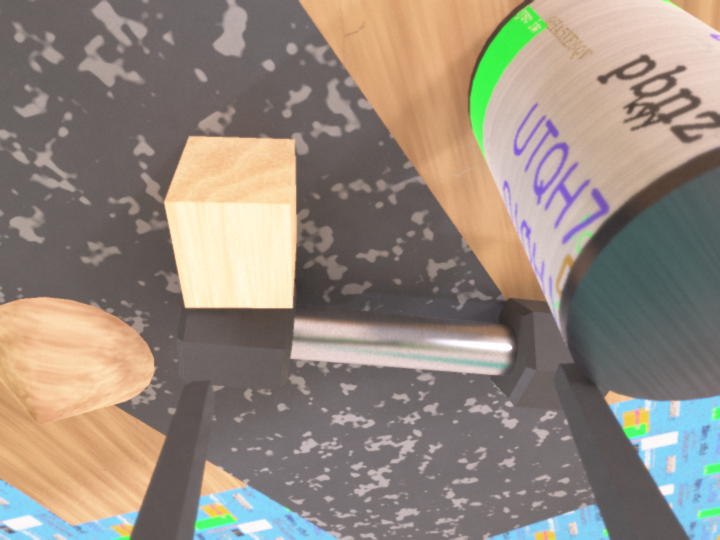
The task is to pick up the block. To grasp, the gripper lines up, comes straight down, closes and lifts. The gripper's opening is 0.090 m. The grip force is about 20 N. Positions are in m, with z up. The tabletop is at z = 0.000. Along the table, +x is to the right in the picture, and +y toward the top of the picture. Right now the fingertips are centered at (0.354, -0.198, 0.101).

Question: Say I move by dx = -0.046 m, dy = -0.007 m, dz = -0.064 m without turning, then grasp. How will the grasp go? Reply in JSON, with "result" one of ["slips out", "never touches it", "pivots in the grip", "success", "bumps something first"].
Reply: {"result": "success"}
